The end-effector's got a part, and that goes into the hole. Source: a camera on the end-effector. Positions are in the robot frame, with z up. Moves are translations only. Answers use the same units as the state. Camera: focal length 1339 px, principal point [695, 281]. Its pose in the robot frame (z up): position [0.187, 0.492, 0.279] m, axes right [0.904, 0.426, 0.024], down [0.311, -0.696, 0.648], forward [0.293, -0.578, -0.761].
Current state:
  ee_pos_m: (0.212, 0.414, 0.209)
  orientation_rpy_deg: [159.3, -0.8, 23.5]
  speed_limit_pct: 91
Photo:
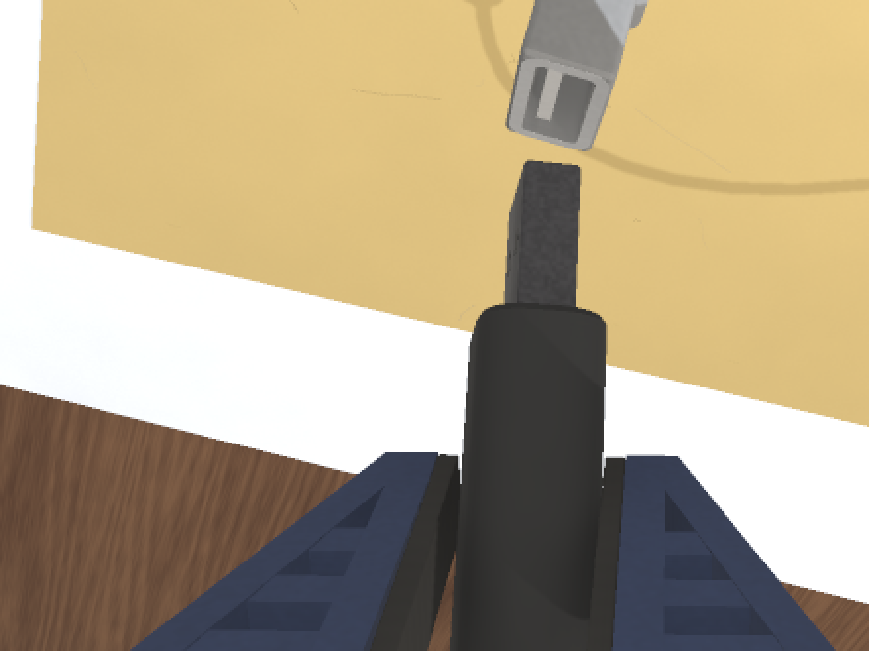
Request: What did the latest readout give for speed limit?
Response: 91%

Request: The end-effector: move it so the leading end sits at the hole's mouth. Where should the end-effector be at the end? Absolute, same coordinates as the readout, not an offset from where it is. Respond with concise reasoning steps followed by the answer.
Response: Now at (0.212, 0.414, 0.209)
Move by (0.000, 0.002, -0.010)
x: 0.212 + 0.000 = 0.212
y: 0.414 + 0.002 = 0.416
z: 0.209 - 0.010 = 0.199
Answer: (0.212, 0.416, 0.199)
